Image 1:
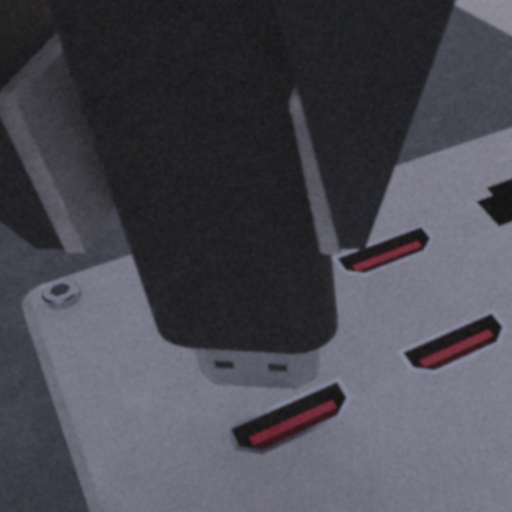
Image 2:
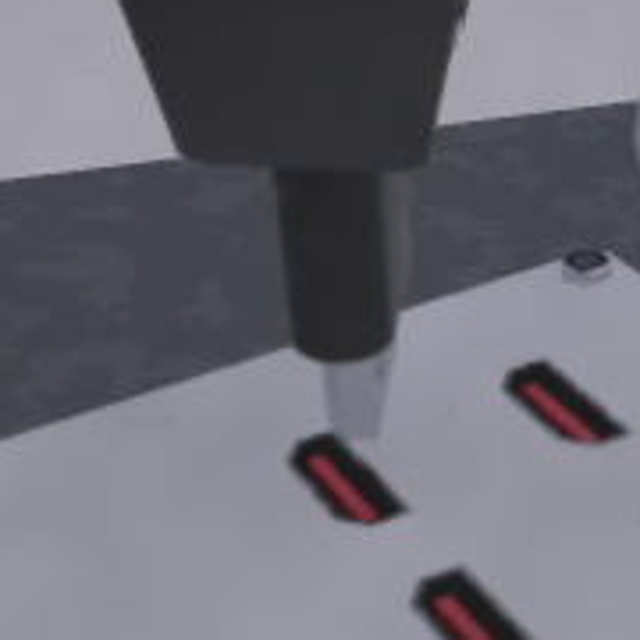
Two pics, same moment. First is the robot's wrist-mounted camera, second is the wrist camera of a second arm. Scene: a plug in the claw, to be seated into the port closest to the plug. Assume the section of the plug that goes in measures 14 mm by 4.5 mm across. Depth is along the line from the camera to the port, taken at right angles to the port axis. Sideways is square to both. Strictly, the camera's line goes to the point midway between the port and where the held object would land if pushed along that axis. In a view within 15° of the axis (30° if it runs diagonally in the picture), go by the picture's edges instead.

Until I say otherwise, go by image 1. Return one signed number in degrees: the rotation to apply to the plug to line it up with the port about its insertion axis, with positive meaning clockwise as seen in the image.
-33
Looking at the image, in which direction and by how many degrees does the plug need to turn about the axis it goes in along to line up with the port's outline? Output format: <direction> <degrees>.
counterclockwise 33
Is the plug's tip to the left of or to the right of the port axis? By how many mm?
2.3 mm left
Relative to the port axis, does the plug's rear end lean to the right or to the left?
right
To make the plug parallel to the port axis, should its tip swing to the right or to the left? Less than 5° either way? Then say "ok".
ok
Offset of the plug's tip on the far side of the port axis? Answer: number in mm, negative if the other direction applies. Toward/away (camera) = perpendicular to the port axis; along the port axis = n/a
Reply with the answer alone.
+3.2
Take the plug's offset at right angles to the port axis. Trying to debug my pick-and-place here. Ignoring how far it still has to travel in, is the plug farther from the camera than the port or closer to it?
Farther
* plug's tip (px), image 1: (260, 373)
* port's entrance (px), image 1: (292, 418)
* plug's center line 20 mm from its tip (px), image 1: (234, 256)
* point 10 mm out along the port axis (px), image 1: (280, 370)
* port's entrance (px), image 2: (340, 479)
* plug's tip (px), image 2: (361, 392)
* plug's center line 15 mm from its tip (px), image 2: (347, 238)
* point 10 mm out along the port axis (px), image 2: (329, 380)
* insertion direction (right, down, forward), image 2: [0.12, 0.81, 0.57]
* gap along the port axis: 6.6 mm
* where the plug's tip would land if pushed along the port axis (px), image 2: (368, 457)
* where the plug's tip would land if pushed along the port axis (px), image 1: (269, 404)
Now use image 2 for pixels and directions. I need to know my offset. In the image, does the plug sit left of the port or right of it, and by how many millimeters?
Right of it, 2.6 mm
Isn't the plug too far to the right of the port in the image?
Yes
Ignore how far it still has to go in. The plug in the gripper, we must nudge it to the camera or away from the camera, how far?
To the camera, 3.0 mm.
